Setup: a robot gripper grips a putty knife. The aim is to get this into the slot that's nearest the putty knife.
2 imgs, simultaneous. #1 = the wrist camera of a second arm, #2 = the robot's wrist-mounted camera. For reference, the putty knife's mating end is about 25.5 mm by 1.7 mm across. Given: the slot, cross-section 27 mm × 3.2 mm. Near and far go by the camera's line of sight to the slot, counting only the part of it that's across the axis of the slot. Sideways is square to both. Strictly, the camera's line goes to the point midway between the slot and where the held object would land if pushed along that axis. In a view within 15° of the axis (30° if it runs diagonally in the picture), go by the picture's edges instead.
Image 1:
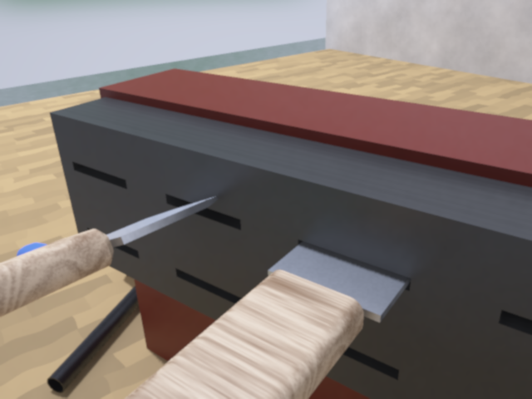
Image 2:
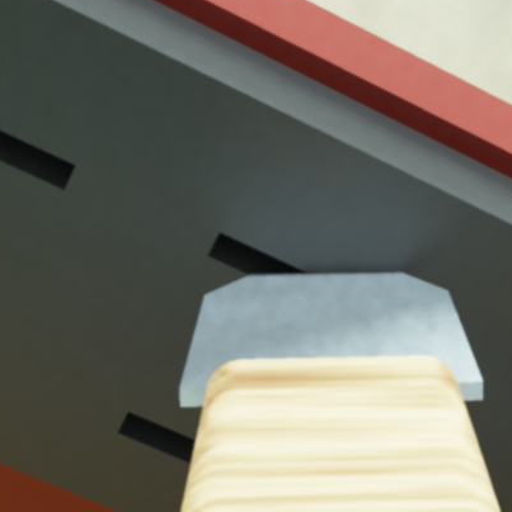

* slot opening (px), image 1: (201, 211)
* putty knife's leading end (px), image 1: (197, 203)
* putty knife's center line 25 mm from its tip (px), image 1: (118, 237)
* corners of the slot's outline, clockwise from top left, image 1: (165, 193), (240, 219), (241, 230), (166, 203)
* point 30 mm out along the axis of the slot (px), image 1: (108, 265)
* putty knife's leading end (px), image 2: (325, 276)
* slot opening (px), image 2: (322, 294)
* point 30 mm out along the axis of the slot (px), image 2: (319, 432)
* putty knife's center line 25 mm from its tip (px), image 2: (330, 362)
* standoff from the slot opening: 0.5 mm
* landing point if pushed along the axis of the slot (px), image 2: (325, 275)
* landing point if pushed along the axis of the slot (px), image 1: (198, 202)
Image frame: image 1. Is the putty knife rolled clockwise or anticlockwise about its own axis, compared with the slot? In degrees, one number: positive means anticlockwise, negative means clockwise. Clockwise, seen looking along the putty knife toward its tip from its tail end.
27
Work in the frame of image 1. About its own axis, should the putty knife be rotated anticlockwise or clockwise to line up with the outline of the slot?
clockwise
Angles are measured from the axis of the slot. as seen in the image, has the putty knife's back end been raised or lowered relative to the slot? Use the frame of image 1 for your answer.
it's been raised.
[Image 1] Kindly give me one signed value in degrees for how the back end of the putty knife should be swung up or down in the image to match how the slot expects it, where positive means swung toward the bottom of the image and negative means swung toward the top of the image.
+5°
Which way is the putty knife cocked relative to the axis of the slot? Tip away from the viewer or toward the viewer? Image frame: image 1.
away
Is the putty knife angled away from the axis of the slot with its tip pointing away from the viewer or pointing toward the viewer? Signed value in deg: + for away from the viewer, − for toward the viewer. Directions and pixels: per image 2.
5
